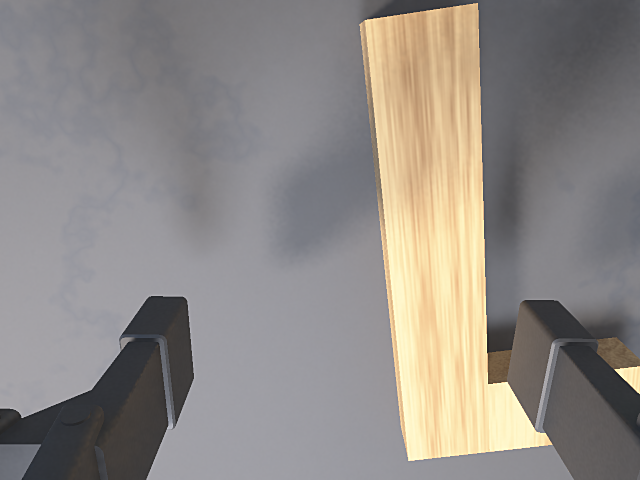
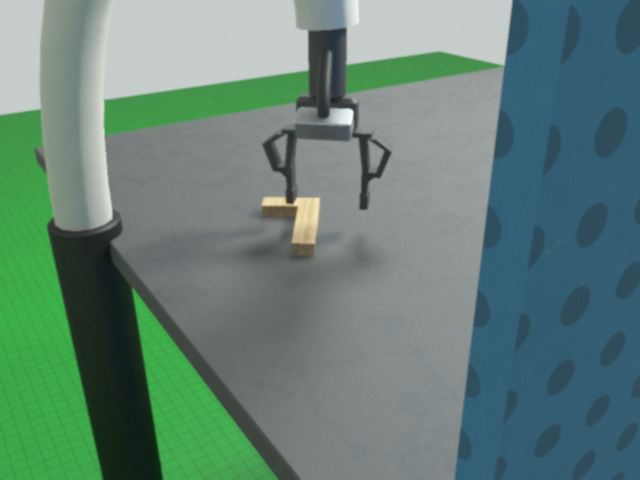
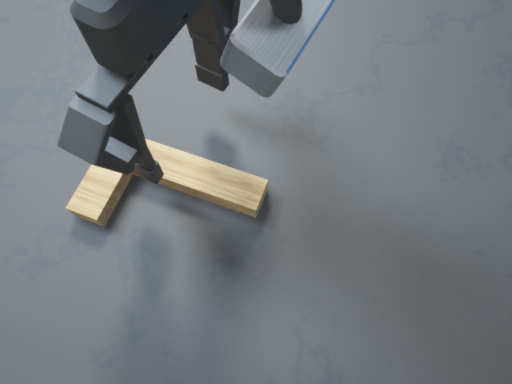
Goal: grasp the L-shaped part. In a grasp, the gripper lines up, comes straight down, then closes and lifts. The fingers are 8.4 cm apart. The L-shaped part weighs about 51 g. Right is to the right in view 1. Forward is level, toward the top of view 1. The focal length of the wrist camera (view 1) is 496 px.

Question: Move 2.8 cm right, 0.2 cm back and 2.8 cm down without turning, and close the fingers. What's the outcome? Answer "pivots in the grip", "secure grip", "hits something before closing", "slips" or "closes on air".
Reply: secure grip

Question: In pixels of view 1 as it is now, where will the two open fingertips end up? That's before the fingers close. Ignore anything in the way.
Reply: (301, 299) and (566, 302)

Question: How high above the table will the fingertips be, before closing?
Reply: 0.7 cm
